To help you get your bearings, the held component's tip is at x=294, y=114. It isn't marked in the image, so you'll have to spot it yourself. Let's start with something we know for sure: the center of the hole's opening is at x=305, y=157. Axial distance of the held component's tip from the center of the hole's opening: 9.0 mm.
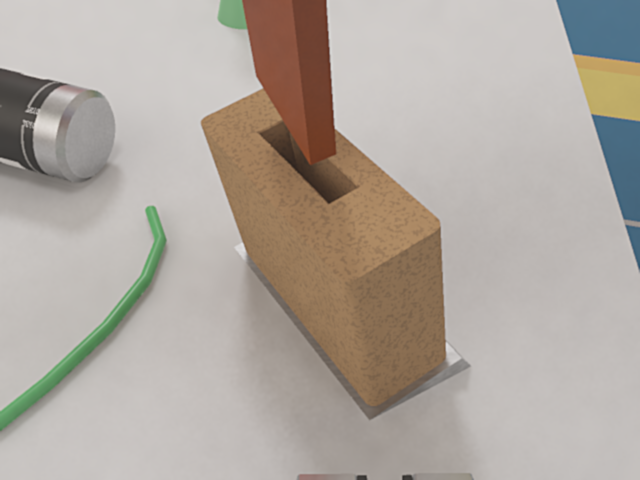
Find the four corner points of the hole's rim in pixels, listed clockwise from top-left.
x=258, y=132, x=285, y=118, x=358, y=186, x=328, y=203

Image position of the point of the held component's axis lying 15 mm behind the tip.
x=287, y=63

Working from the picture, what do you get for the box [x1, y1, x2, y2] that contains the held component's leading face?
[256, 68, 336, 165]

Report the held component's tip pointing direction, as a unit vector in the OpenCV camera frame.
[0.05, 0.55, 0.84]

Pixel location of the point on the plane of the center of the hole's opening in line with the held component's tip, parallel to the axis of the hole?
x=301, y=145

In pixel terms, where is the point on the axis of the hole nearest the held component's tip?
x=298, y=126

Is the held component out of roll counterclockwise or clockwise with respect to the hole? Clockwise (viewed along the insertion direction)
Clockwise

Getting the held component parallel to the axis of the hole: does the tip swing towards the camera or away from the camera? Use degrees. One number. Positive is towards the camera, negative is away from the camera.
+10

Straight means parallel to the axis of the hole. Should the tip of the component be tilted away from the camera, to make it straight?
No

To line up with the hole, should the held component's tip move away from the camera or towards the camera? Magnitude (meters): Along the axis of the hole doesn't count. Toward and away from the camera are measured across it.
0.0047 m towards

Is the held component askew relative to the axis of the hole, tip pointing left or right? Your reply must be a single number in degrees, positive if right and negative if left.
-4

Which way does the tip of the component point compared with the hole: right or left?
Left
